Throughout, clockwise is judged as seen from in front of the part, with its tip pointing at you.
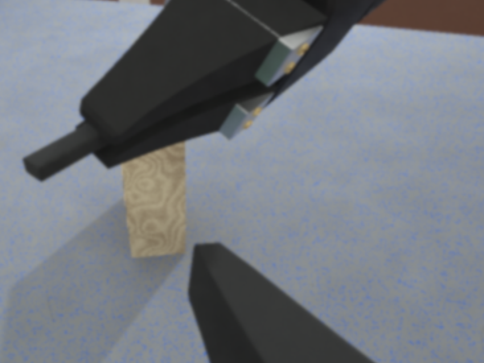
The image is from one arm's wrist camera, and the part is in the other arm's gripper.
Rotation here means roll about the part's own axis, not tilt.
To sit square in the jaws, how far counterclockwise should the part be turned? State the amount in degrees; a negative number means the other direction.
-29
